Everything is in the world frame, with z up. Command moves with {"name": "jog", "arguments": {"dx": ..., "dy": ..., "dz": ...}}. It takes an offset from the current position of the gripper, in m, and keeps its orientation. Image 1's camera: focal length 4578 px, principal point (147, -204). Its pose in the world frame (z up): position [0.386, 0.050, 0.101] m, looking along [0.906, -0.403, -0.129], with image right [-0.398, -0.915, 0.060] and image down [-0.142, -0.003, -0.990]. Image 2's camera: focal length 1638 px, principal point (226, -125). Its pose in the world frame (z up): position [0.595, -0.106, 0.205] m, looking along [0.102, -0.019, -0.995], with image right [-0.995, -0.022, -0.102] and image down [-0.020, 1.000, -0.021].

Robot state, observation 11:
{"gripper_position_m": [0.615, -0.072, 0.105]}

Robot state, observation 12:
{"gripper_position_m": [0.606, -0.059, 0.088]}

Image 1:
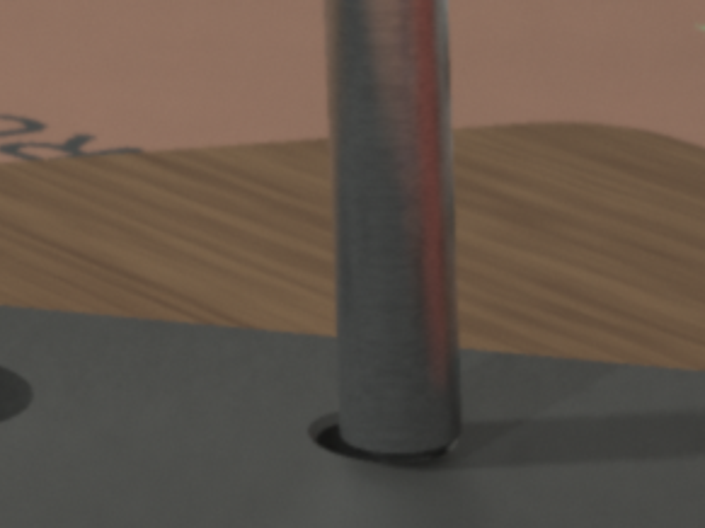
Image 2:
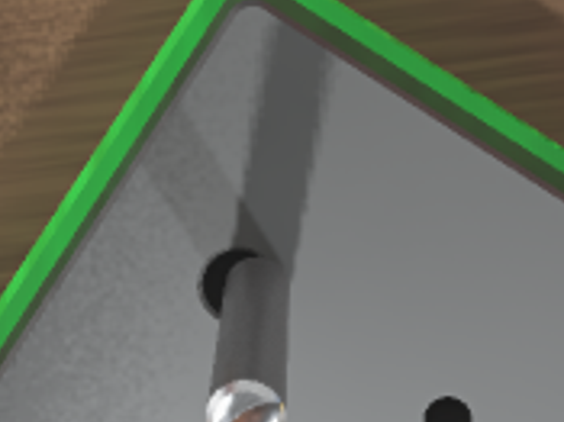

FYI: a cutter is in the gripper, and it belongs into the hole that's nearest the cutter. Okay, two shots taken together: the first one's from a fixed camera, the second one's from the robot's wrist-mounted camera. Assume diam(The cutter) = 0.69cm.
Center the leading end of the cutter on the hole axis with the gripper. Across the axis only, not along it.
{"name": "jog", "arguments": {"dx": 0.002, "dy": 0.000, "dz": 0.000}}
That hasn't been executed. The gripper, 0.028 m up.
{"name": "jog", "arguments": {"dx": 0.000, "dy": 0.000, "dz": 0.028}}
